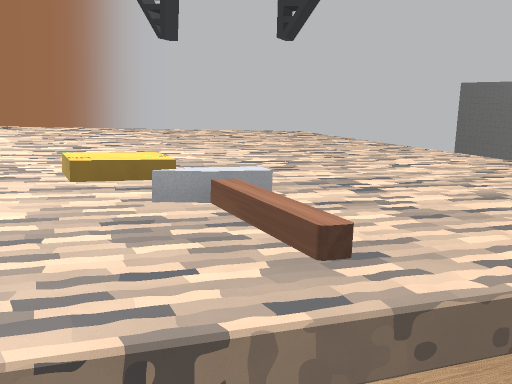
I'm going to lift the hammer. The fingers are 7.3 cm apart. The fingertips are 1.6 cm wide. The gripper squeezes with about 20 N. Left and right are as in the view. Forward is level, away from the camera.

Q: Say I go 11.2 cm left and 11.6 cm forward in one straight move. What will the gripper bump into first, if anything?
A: Nothing
